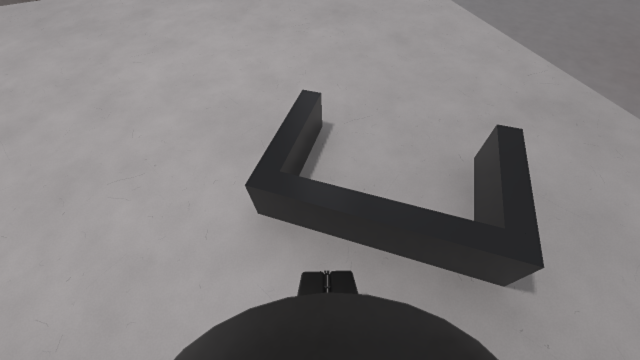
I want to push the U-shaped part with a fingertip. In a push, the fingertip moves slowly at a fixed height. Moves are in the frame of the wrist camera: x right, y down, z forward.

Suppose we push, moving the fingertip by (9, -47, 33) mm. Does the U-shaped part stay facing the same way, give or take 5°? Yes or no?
No

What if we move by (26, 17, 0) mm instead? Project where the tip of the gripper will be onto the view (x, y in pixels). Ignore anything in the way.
(380, 318)

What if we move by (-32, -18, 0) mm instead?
(260, 246)

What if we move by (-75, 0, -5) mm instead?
(165, 288)

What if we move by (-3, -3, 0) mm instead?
(321, 277)
